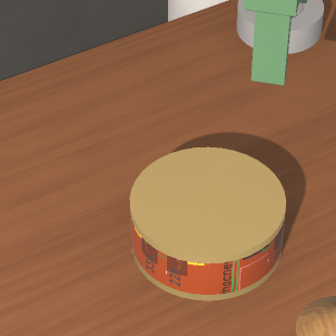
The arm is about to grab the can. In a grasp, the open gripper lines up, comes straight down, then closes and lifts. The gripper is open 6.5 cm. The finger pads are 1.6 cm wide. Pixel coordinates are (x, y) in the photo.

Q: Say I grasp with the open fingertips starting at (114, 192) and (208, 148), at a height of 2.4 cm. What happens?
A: It slips out as the fingers close.
